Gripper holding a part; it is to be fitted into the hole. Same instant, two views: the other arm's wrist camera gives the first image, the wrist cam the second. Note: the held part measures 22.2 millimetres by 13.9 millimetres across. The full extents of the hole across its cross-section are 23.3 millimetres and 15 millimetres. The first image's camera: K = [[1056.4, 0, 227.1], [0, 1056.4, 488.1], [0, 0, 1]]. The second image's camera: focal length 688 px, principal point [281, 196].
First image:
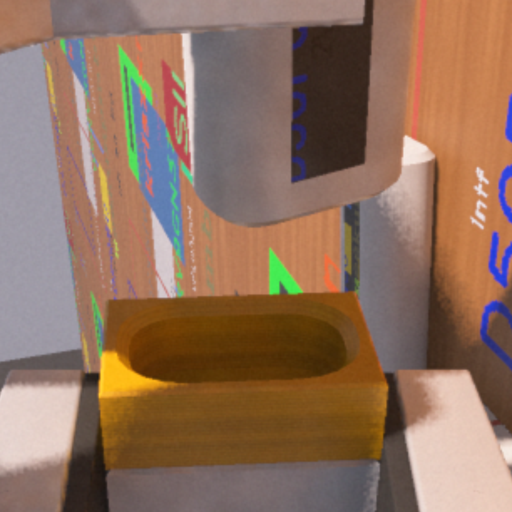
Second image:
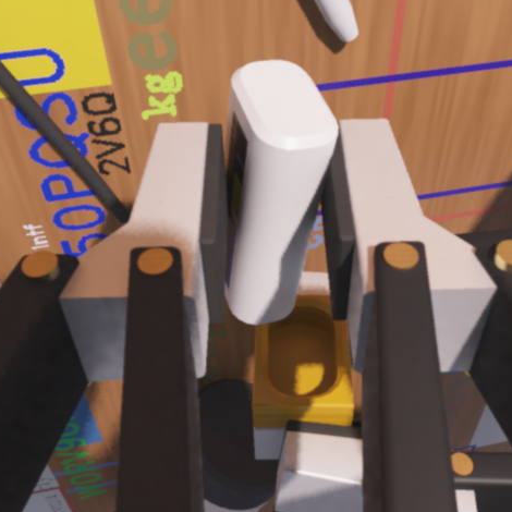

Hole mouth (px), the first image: [237, 337]

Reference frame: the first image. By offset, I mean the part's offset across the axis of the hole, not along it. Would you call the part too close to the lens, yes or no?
No
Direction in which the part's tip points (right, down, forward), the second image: [-0.13, 0.69, 0.71]
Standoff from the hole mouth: 12.2 mm
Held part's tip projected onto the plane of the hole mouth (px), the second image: [254, 318]
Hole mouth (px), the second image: [302, 345]

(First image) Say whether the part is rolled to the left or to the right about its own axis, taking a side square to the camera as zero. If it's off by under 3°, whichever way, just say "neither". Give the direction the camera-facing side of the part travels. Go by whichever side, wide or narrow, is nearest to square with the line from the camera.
Right

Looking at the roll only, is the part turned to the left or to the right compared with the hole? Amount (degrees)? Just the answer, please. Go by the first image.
20° right
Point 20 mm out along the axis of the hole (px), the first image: [237, 152]

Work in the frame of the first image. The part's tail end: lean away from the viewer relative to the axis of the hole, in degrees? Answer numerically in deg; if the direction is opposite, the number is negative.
-8

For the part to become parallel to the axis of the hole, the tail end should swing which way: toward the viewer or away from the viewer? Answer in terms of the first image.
Away
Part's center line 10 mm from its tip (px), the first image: [297, 97]

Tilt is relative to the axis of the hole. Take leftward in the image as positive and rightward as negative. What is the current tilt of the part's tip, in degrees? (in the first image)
-2°
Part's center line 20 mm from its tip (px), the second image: [263, 219]
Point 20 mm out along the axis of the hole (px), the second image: [304, 286]
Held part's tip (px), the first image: [297, 187]

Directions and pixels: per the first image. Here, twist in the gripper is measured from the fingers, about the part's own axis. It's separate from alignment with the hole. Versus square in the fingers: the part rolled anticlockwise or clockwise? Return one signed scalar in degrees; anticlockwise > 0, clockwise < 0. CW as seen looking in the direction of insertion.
+18
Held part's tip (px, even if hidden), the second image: [252, 282]
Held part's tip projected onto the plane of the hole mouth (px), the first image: [293, 290]

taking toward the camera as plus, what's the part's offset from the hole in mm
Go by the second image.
-7.4 mm

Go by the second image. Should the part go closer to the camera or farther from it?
Closer

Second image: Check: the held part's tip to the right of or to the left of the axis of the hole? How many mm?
10.4 mm left
